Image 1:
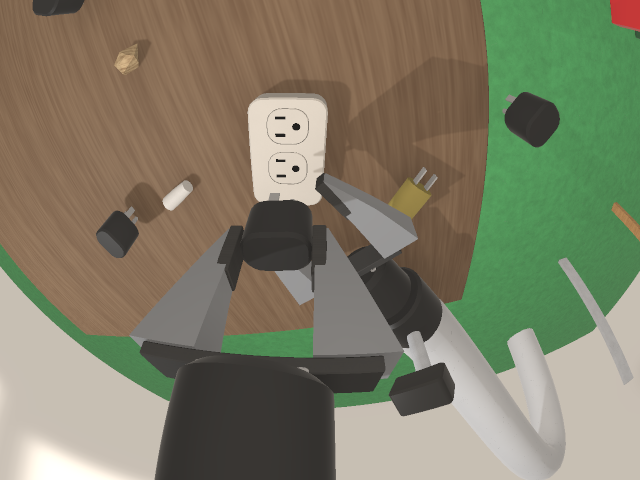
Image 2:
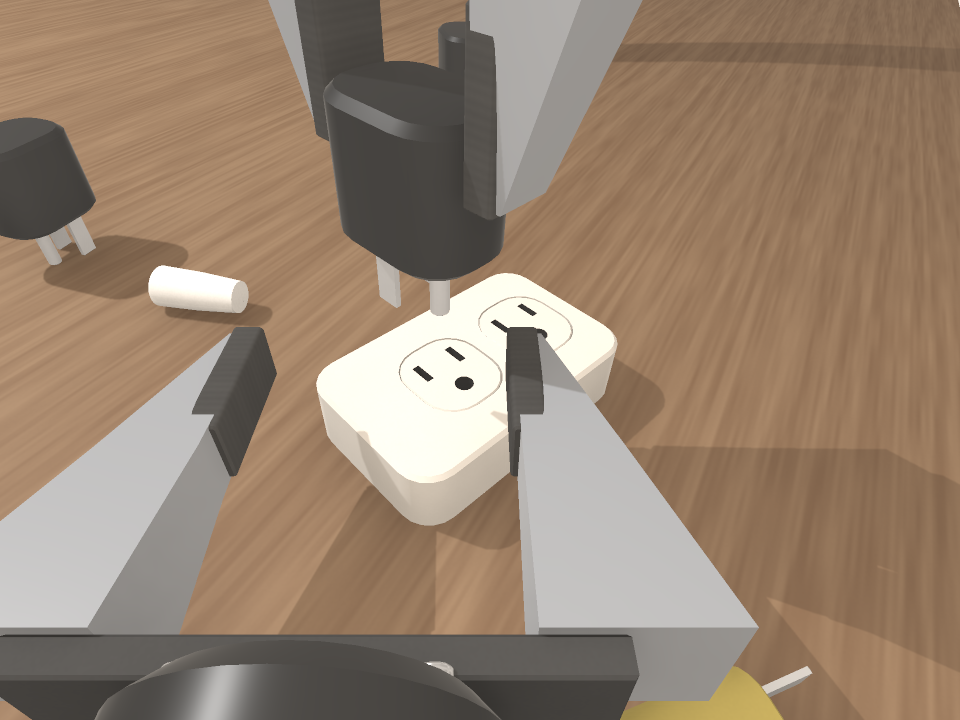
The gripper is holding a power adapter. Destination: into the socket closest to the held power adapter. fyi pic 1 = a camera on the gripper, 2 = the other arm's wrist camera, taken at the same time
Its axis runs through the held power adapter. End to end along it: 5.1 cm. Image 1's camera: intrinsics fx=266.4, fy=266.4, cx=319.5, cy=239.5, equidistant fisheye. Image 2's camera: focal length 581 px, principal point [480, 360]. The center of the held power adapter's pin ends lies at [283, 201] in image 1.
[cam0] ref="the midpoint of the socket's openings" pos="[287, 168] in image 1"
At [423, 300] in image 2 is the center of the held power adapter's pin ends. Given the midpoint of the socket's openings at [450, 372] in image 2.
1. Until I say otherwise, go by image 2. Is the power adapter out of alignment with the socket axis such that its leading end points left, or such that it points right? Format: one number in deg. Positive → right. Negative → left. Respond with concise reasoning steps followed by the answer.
Leading end at [423, 300]
50 mm back along its center line: [417, 92]
If it were straight, that would be at [415, 91]
The difference has a component of 2.0 px right
At about 5.29 px/mm, that's 2.0 / 5.29 = 0.4 mm
Its tail end leans asin(0.4 / 50) = 0° that way
Answer: 0

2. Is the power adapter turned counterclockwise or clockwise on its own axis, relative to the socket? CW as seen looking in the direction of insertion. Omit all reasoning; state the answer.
counterclockwise

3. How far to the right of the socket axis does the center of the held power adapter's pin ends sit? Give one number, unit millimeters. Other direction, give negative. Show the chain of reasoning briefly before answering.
Leading end at [423, 300], socket at [450, 372]
Gap along the axis ≈ 31.5 mm
Pushed straight in, it lands at [426, 387]
Its miss has a component of 24.0 px left
Scale that way ≈ 3.44 px/mm
Offset = 24.0 / 3.44 = 7.0 mm
Answer: -7.0

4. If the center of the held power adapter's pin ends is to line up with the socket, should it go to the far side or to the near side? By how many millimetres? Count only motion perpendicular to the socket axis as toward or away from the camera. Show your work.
Image 2: leading end at [423, 300], socket at [450, 372]
Image 1: leading end at [283, 201], socket at [287, 168]
Let g be the gap along the axis, d the offset away from image 2's camera, and s the offset to the right in image 2
s ≈ -7.0 mm
In image 2 it looks 18.0 mm out along the axis: 0.71 g + 0.71 d + 0.02 s = 18.0
In image 1 it looks 1.8 mm across the axis (right is positive): -0.88 d + 0.48 s = 1.8
Solving: g = 31.4 mm, d = -5.9 mm
Answer: far side, 5.9 mm

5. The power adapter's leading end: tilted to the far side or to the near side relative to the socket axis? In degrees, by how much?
far side, 1°
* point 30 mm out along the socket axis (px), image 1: [283, 188]
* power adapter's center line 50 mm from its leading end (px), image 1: [275, 254]
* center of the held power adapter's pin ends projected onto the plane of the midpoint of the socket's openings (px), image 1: [287, 179]
